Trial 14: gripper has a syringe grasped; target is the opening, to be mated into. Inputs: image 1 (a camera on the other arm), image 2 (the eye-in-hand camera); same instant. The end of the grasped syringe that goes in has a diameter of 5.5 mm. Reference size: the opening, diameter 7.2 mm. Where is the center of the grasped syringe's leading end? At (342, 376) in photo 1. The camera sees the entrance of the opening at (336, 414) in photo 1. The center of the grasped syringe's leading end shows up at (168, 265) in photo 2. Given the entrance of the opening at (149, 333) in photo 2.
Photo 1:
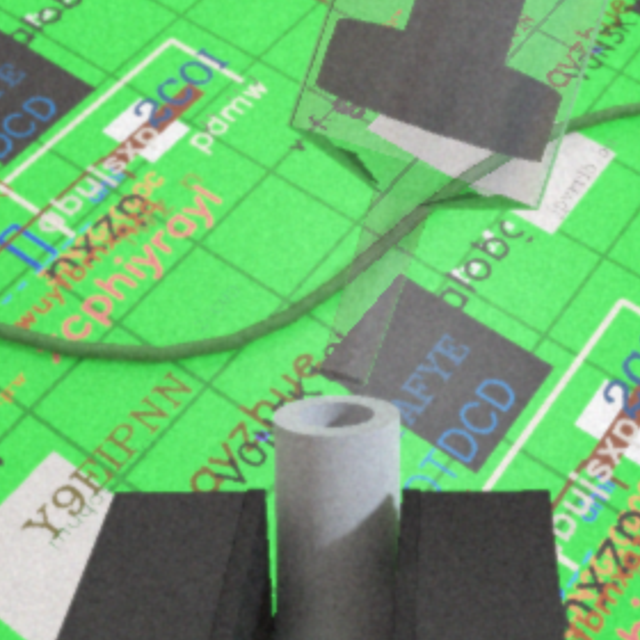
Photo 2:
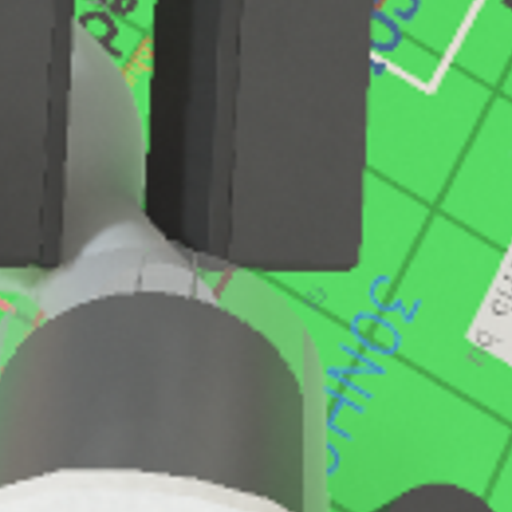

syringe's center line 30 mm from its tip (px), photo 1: (450, 57)
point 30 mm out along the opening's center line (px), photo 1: (334, 99)
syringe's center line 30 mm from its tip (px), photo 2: (142, 486)
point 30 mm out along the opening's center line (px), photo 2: (272, 492)
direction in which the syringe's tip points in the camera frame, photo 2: [-0.04, -0.37, 0.93]
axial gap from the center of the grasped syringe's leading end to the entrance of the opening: 6.1 mm
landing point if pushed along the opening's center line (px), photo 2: (146, 239)
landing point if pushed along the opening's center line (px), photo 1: (343, 443)

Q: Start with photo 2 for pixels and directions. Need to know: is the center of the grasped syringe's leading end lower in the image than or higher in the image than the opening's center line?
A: higher

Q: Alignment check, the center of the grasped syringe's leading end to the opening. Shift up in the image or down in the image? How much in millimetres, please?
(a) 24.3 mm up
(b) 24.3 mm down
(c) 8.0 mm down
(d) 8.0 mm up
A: c

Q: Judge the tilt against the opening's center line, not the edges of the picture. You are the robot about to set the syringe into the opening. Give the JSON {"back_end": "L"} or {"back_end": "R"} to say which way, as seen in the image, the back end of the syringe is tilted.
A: {"back_end": "L"}

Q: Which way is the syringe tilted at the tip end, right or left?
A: Right

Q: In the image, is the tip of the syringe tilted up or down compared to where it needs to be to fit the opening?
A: up

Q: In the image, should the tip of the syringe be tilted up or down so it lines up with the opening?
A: down

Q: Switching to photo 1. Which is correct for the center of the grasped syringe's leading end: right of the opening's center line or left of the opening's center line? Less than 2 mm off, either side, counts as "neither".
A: neither
